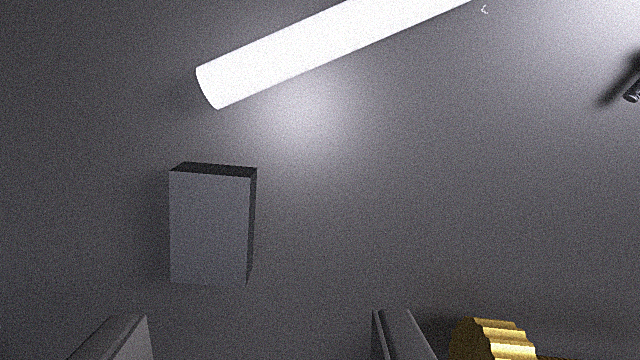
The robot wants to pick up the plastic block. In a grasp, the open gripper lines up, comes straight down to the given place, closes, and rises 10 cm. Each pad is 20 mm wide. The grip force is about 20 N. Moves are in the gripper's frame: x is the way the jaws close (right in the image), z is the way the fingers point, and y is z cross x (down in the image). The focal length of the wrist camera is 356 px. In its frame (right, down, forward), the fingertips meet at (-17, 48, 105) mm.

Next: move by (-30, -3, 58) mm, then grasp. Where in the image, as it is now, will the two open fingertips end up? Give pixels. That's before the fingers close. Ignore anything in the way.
(140, 248) and (285, 245)

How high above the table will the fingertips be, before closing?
11 mm

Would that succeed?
Yes.

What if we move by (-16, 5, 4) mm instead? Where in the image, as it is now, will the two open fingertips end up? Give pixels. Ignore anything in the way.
(106, 347) and (317, 342)

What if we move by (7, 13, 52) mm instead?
(221, 283) and (366, 280)
